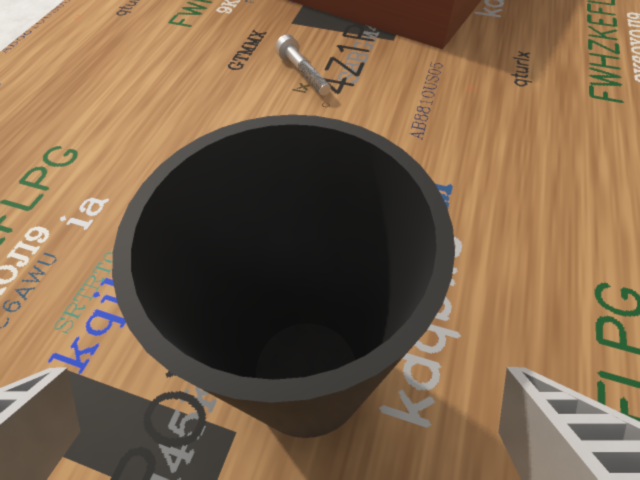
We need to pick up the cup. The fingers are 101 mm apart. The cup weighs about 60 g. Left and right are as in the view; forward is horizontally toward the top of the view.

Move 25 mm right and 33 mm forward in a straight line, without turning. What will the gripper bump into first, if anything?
The cup
